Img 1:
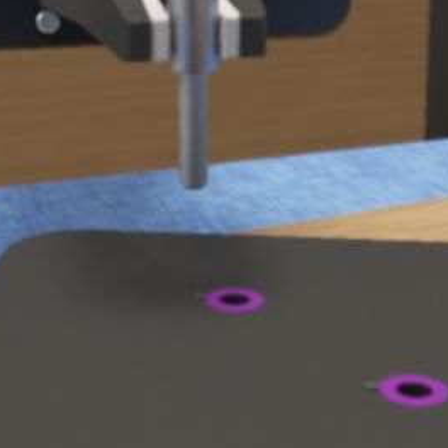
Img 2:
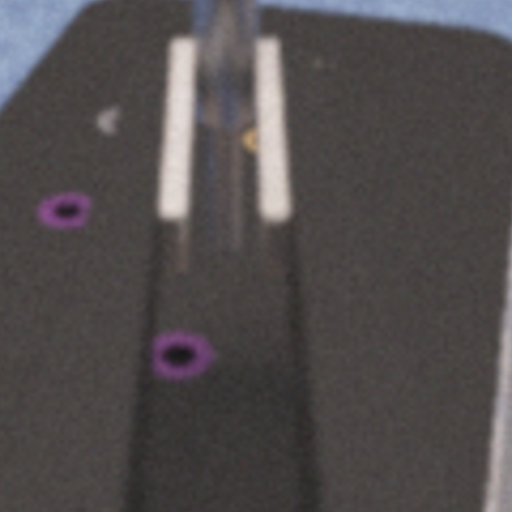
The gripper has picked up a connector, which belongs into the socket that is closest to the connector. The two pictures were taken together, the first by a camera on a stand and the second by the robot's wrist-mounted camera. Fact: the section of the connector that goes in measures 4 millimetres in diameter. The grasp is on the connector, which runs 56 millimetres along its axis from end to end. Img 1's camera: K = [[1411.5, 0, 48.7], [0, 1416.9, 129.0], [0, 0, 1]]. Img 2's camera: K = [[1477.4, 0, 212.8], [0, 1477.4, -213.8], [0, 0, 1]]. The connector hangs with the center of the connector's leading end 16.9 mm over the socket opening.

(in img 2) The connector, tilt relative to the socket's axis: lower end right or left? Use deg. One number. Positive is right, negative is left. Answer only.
0
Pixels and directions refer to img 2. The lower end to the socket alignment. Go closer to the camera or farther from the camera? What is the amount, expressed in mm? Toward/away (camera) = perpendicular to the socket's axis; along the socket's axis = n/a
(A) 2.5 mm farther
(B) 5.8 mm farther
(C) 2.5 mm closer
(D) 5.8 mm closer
A
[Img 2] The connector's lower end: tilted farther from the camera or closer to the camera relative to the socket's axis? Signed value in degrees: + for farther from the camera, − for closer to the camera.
-2
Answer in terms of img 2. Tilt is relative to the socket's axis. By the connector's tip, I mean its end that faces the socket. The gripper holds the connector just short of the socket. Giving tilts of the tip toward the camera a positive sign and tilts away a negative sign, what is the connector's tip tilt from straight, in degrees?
+2°
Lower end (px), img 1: (194,186)
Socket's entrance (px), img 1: (234,299)
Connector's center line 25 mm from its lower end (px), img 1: (192,17)
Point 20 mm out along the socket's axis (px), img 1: (234,169)
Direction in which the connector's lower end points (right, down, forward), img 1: [0.04, 0.96, 0.29]
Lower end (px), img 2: (223,249)
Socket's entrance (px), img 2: (178,355)
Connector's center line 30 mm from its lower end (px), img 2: (225,17)
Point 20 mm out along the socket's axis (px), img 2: (178,214)
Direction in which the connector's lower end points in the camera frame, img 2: [-0.01, 0.97, 0.25]
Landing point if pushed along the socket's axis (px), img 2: (222,368)
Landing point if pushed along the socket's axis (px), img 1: (194,295)
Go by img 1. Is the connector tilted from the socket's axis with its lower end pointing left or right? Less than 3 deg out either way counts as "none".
none
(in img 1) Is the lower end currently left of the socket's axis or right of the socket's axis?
Left
